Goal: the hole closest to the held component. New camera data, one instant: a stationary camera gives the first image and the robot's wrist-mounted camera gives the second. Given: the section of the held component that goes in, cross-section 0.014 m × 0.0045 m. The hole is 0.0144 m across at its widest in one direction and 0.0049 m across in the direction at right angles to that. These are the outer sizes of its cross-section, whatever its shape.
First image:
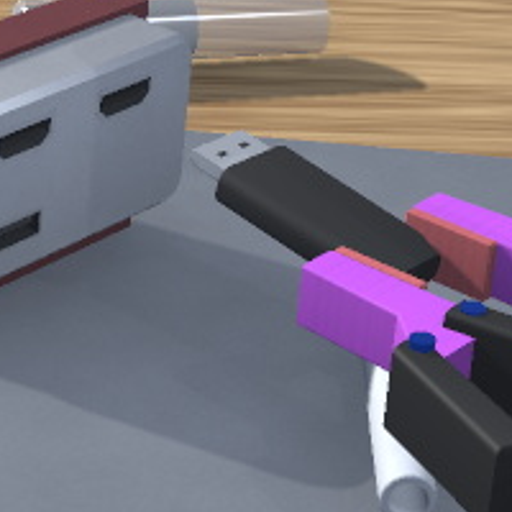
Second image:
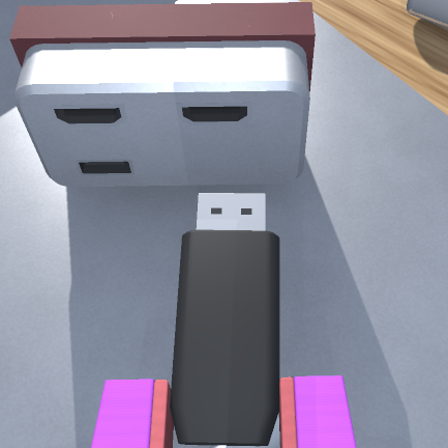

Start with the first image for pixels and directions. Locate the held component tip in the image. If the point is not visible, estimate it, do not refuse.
[214, 148]
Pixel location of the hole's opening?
[124, 98]
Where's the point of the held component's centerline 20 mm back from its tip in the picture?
[293, 200]
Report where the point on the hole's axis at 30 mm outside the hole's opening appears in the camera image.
[248, 149]
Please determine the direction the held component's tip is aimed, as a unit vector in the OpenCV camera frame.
[-0.76, -0.44, 0.47]
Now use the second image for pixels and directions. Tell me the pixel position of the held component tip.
[232, 197]
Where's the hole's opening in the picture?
[215, 114]
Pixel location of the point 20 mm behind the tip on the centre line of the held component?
[229, 288]
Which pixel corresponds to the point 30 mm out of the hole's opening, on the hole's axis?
[212, 227]
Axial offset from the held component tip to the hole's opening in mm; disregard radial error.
19.3 mm
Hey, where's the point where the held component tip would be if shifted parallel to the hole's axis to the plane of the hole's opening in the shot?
[232, 128]
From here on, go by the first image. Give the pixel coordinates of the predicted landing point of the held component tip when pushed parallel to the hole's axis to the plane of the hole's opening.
[136, 116]
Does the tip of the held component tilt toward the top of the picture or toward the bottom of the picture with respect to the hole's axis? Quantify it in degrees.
Up, 9.3 degrees
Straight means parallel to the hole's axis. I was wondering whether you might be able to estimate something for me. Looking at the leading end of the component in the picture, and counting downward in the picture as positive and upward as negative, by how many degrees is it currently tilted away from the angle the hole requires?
-9.3°
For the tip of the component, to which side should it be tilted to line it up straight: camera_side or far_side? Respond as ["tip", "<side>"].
["tip", "far_side"]
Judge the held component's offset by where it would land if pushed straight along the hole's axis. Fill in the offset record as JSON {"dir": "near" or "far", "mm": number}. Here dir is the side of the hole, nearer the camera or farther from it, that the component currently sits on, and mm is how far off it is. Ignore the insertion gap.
{"dir": "far", "mm": 5.7}
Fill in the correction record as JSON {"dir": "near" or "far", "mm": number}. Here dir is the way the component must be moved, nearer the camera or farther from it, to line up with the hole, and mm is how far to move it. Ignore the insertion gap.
{"dir": "near", "mm": 5.7}
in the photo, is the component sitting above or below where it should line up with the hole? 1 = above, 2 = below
2
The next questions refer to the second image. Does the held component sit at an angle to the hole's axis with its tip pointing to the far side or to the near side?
Near side
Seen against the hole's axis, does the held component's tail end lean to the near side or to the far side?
Far side
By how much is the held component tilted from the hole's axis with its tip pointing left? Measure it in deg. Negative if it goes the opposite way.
-1.4
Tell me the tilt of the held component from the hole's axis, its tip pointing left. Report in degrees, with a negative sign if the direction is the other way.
-1.4
